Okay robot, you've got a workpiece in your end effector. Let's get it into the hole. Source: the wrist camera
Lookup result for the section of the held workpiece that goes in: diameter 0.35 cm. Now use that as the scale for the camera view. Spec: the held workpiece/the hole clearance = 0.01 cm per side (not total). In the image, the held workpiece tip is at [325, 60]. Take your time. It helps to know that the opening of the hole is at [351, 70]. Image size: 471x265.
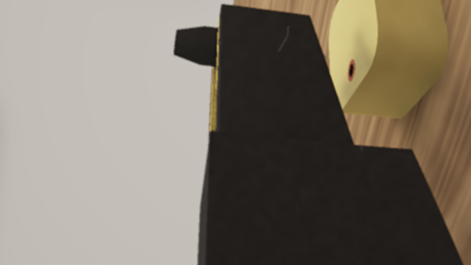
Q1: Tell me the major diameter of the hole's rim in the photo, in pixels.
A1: 14
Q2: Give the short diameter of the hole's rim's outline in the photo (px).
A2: 4
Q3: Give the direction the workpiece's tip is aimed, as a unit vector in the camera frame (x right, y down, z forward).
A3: [0.99, 0.12, 0.12]
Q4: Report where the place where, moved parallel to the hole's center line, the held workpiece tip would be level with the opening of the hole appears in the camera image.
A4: [352, 63]
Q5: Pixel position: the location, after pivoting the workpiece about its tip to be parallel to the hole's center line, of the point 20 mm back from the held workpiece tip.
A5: [250, 51]
